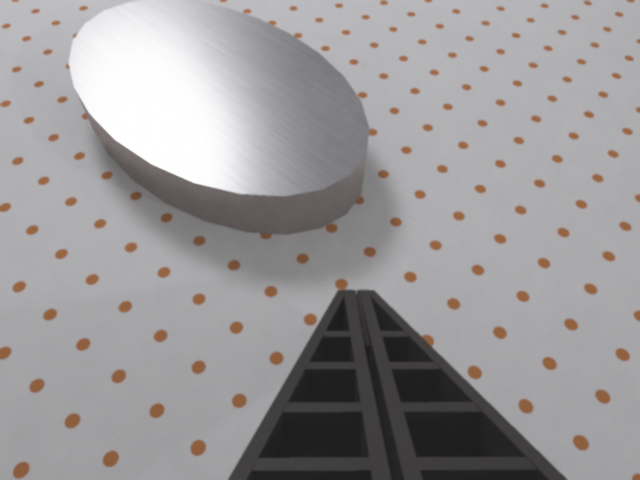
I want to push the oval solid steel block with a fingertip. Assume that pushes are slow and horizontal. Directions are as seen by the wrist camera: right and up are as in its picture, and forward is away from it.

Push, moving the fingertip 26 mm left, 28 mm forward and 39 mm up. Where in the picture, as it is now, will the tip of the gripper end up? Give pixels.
(260, 173)

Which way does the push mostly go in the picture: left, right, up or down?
up

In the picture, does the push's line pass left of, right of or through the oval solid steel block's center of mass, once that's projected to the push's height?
Through it

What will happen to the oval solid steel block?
It slides along with almost no turn.

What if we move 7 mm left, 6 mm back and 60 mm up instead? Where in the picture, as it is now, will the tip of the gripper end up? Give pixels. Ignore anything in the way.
(325, 64)
